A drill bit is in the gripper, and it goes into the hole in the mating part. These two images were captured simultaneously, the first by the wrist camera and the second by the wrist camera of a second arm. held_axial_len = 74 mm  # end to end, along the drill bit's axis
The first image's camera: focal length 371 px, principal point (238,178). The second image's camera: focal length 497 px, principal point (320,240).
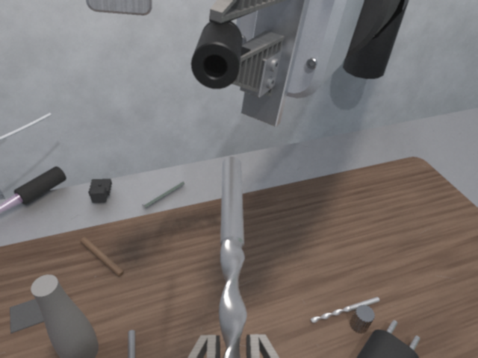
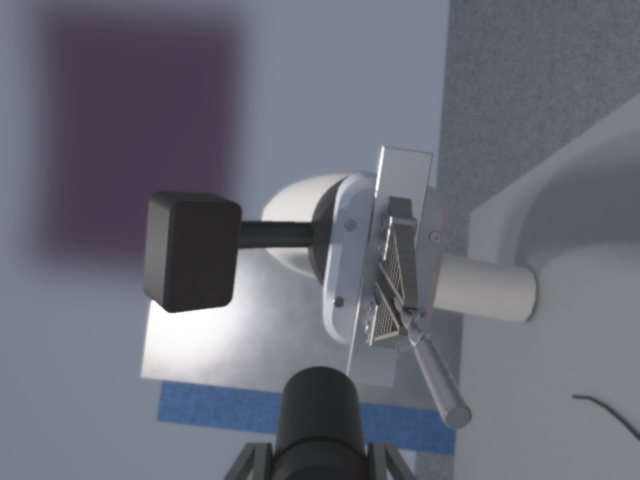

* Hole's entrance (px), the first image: (215,67)
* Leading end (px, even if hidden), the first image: (231,162)
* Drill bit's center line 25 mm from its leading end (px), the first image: (232,220)
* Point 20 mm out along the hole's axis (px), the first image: (207,99)
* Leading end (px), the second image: (457,418)
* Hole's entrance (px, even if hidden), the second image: (319,399)
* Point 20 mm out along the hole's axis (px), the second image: (319,347)
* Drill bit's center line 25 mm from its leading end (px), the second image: (431,362)
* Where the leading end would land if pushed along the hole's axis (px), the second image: (468,441)
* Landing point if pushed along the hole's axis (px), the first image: (233,150)
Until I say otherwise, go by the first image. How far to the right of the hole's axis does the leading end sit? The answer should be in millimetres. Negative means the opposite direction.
9.2
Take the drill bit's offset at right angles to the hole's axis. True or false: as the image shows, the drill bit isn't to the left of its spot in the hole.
True
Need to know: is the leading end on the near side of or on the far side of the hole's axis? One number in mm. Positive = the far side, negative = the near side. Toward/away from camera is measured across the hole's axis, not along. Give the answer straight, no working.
27.1
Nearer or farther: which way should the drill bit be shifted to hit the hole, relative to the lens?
Nearer
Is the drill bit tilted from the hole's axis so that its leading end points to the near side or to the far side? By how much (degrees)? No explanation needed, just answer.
1 degree to the near side
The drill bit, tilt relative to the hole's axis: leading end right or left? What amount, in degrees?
4 degrees left
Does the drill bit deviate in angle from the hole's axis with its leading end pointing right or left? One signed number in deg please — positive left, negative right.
4
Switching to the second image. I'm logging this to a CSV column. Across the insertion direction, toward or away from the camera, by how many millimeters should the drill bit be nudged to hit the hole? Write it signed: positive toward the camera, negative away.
15.0
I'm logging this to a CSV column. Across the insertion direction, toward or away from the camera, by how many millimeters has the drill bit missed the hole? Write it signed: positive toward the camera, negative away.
-15.0
